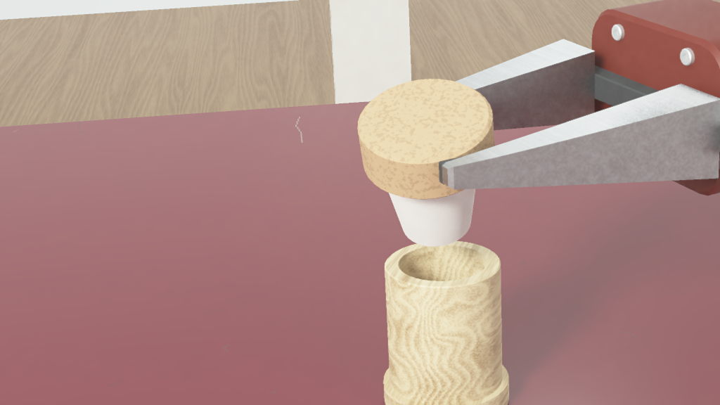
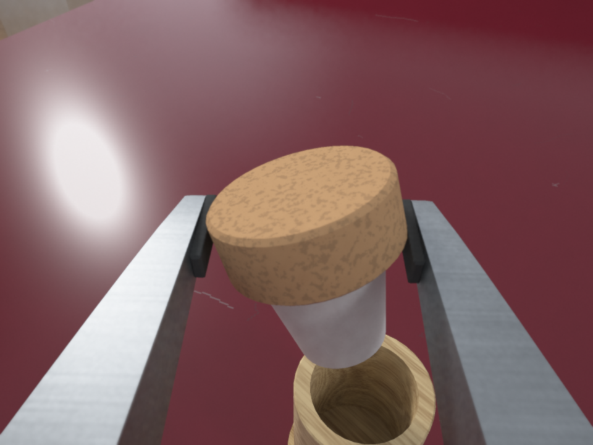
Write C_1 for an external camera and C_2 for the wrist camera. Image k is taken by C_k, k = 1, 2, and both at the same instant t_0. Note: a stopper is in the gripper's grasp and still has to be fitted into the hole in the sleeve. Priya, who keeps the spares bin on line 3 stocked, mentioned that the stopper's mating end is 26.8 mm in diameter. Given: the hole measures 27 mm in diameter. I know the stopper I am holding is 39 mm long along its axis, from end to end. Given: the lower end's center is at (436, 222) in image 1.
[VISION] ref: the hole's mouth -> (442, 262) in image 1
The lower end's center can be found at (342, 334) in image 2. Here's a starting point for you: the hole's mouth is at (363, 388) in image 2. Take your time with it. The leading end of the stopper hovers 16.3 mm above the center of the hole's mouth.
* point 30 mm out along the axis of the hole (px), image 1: (439, 169)
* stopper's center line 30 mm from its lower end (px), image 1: (427, 144)
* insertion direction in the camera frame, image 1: [0.05, 0.93, 0.36]
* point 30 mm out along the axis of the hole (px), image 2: (379, 317)
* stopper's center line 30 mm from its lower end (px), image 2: (309, 227)
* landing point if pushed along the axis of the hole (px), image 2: (337, 369)
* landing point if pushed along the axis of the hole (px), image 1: (438, 273)
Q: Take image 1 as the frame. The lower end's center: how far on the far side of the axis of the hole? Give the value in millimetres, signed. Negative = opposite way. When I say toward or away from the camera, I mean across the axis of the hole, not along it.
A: -7.9
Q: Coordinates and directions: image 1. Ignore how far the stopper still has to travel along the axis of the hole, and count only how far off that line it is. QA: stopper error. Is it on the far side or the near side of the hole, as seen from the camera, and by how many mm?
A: Near side, 7.9 mm
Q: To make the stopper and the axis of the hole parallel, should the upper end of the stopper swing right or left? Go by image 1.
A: right
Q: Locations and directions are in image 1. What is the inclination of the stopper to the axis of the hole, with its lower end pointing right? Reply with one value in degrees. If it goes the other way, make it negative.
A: 4
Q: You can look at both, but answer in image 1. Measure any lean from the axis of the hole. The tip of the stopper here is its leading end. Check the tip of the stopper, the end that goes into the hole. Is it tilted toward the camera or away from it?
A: Away from it
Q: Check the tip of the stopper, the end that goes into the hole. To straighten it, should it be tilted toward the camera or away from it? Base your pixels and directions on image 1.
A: Toward the camera
